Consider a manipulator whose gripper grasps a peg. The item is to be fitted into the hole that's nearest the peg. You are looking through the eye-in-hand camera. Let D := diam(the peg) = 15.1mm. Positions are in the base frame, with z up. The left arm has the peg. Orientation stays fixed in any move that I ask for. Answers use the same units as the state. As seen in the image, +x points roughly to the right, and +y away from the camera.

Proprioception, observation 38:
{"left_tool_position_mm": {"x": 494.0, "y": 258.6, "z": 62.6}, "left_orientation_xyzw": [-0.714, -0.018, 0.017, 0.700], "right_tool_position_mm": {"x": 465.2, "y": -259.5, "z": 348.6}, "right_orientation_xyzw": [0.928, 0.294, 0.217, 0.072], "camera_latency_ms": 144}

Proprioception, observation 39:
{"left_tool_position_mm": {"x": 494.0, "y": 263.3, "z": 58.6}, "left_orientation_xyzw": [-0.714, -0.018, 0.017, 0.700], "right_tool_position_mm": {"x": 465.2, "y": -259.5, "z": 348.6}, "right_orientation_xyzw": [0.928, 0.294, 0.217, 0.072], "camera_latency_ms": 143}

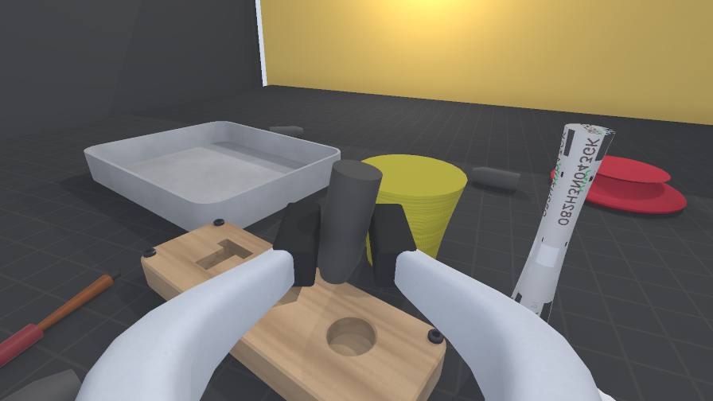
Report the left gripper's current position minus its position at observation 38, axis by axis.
{"x": 0.0, "y": 4.7, "z": -4.0}
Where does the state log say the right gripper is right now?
{"x": 465.2, "y": -259.5, "z": 348.6}
